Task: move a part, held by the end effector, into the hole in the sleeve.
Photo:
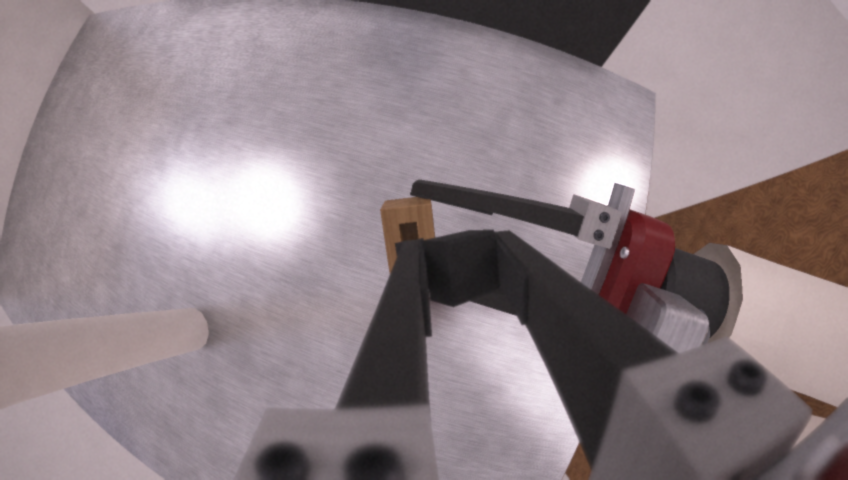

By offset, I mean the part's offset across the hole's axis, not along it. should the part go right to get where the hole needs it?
yes

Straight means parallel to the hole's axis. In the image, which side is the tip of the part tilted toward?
Left

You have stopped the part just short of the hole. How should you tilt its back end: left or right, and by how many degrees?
Left, 29°

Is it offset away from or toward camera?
Away

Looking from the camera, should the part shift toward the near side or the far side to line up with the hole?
Near side

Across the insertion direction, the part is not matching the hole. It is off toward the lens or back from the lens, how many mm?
Back from the lens, 3.1 mm.

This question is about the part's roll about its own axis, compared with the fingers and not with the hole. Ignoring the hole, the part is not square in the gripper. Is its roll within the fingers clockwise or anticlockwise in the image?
Anticlockwise

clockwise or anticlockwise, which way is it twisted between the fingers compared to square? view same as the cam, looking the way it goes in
anticlockwise

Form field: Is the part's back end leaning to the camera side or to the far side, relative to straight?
The back end leans 17° to the camera side.

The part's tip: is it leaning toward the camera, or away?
away
